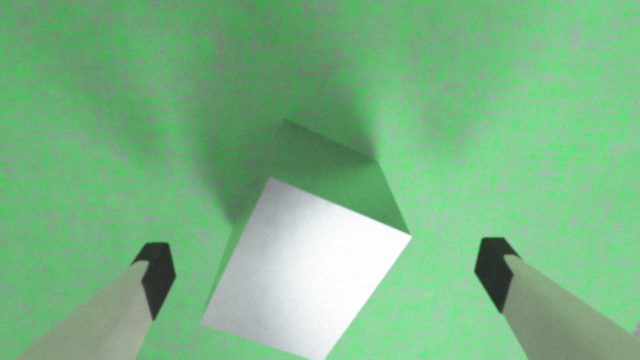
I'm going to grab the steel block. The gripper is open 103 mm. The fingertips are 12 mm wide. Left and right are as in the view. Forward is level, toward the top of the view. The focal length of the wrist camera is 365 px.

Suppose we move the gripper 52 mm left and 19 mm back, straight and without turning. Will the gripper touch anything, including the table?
Yes
